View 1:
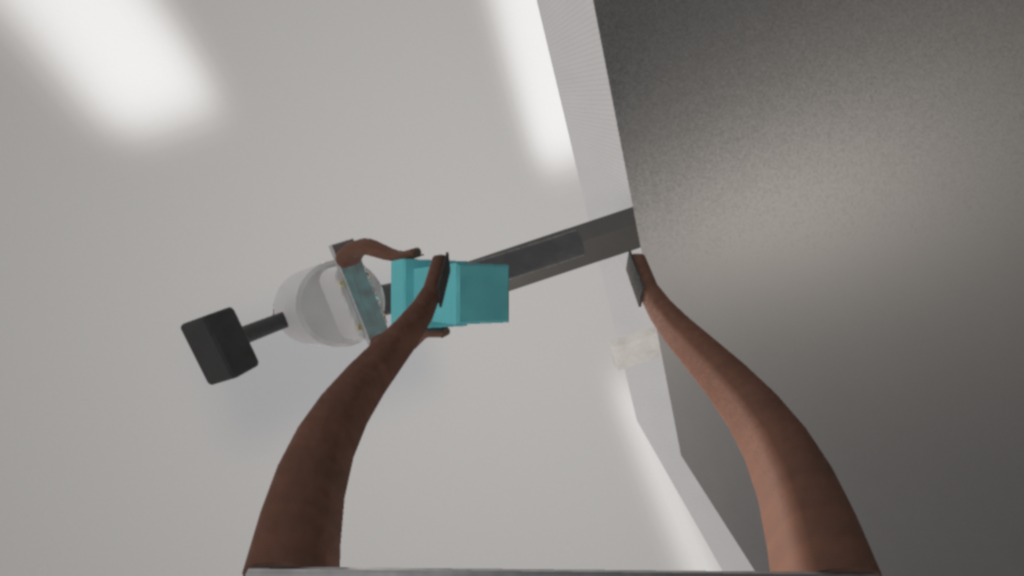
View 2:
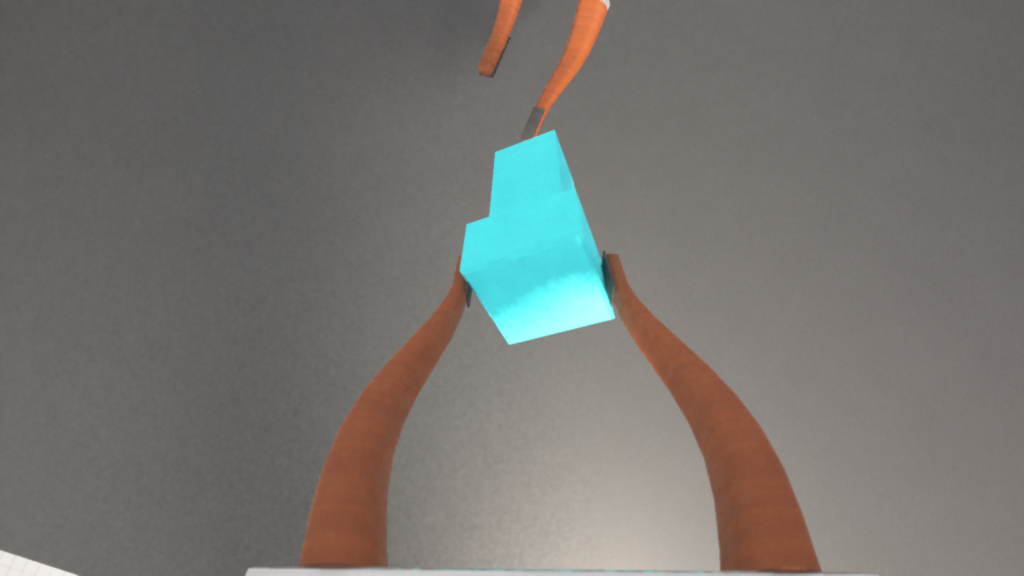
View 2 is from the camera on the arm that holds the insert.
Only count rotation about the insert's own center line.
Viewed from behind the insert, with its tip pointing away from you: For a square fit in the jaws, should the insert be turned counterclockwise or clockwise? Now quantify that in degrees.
Clockwise, 21 deg
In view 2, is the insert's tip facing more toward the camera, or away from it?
Away
